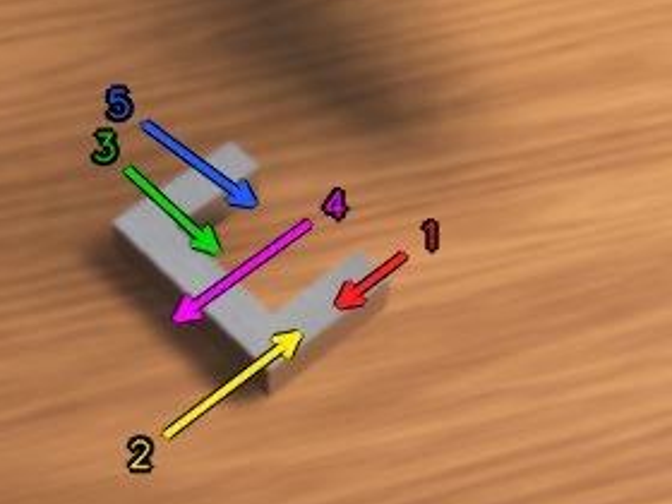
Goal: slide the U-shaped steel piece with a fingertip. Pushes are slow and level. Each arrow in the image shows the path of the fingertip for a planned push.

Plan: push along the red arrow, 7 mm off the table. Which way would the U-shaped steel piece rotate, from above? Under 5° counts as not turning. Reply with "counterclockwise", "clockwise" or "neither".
clockwise
